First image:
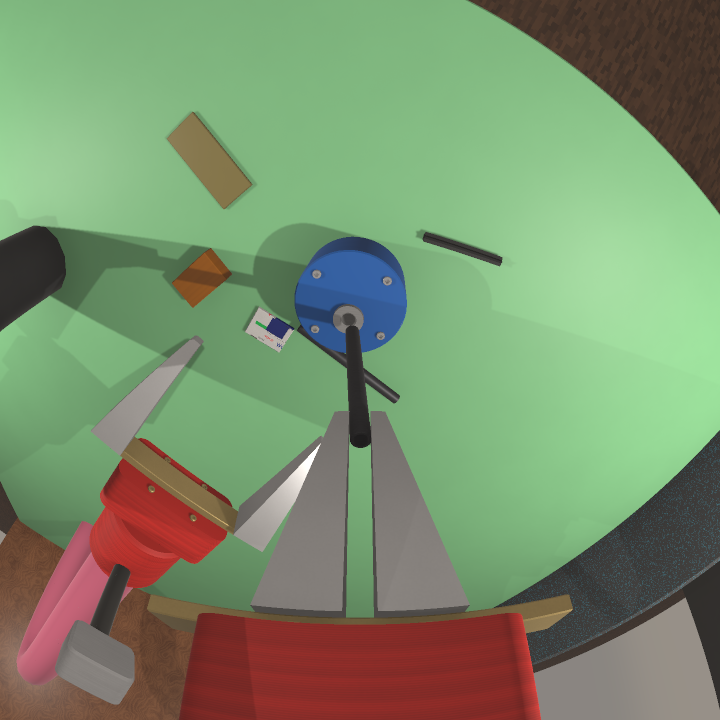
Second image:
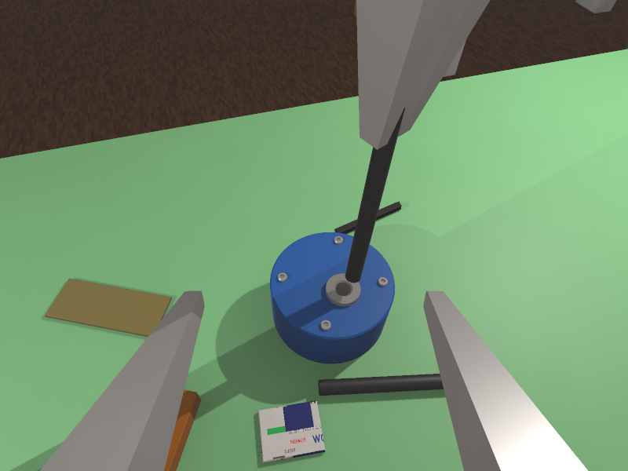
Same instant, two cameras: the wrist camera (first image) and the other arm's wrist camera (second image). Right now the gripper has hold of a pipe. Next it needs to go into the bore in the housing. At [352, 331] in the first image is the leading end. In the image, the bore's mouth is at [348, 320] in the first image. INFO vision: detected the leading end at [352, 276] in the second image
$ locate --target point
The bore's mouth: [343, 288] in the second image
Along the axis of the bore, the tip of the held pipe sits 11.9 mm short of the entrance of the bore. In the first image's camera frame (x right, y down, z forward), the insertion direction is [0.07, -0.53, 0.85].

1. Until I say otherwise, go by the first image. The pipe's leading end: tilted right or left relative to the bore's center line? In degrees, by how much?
Left, 6°
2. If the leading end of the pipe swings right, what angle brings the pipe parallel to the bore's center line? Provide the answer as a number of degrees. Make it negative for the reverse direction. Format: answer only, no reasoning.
6
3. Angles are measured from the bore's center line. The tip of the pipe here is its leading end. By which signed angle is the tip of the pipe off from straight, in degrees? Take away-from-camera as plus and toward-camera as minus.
+4°
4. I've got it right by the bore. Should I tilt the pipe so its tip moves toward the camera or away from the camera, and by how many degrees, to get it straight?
Tip toward the camera, 4°
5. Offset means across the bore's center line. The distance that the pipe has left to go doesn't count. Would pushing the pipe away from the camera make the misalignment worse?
Yes
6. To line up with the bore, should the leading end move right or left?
Left
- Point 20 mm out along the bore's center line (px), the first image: [345, 333]
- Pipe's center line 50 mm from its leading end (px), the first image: [355, 370]
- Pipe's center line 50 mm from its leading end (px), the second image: [368, 213]
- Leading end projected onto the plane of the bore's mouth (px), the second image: [350, 287]
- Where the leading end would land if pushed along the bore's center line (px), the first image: [353, 323]
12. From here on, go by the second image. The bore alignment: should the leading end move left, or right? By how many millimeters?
Left, 4 mm
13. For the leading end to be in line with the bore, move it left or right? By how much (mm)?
Left, 4 mm
